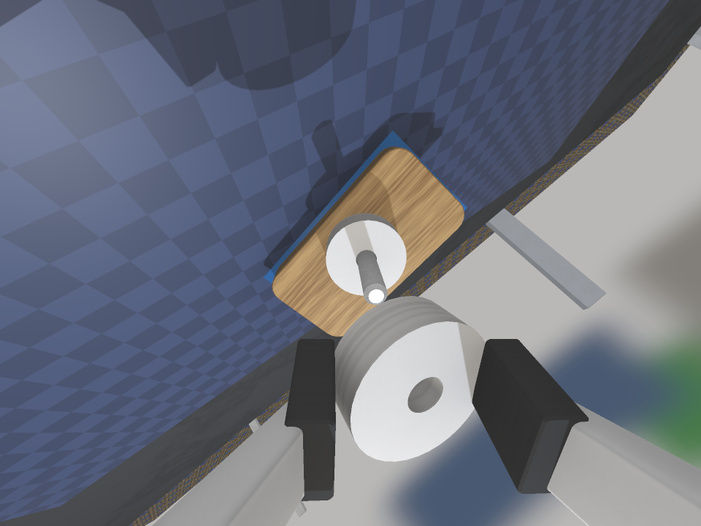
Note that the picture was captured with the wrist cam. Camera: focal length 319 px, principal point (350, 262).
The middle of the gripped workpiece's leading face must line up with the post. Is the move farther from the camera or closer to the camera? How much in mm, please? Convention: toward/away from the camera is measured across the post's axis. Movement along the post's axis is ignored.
2.0 mm closer
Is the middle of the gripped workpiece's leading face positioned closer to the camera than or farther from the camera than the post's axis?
Farther
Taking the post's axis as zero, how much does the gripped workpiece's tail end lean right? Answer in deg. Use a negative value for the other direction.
+20
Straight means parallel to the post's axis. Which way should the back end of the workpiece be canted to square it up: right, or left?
It should be canted left.
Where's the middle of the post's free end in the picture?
(376, 296)
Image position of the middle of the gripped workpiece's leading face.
(395, 360)
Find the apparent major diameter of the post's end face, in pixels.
15
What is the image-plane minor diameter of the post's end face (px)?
13
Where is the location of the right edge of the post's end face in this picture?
(383, 294)
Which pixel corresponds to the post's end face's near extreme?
(374, 289)
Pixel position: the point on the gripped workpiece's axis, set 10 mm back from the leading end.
(413, 381)
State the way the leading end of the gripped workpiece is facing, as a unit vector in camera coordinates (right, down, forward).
[-0.38, -0.31, 0.87]
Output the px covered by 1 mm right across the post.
2.5
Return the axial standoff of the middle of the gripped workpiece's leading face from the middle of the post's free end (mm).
36.6
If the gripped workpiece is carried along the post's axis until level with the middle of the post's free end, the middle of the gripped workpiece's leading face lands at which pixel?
(378, 300)
